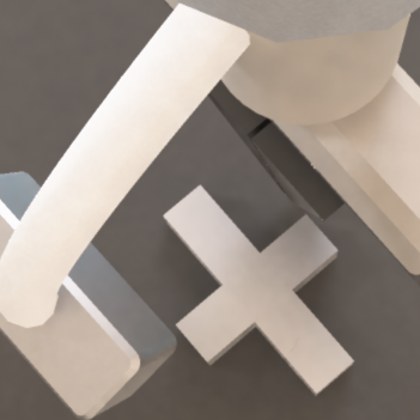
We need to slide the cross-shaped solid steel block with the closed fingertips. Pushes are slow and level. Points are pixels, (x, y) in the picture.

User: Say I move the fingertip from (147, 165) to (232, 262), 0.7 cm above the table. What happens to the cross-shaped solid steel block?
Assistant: It slides along with almost no turn.
